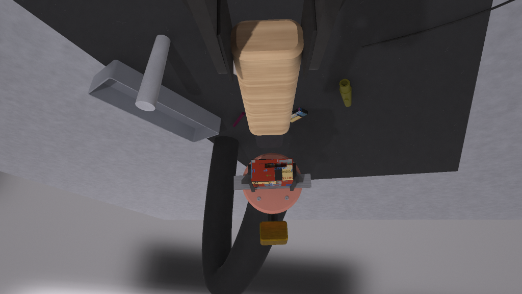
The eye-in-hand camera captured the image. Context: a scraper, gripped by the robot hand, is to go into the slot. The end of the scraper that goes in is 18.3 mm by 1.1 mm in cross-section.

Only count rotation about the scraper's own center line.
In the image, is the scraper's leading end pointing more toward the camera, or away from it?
Away
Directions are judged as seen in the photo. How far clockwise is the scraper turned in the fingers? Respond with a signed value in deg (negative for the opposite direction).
0
